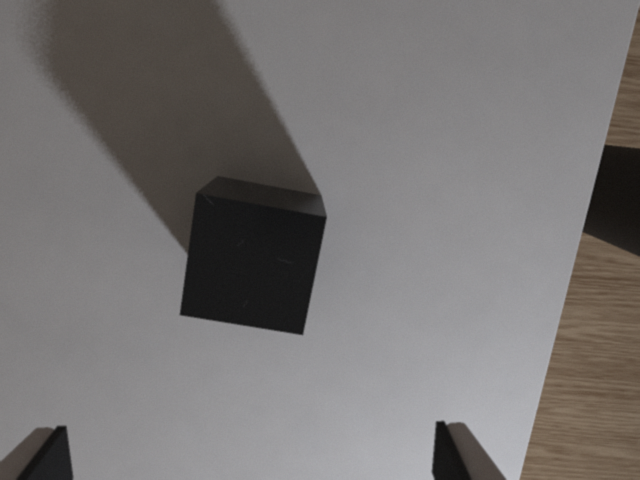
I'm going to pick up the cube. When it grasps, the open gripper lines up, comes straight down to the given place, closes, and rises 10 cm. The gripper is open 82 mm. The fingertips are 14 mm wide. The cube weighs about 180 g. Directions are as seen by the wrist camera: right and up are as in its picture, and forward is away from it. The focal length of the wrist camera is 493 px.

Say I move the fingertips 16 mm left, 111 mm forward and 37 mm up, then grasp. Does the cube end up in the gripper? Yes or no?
No
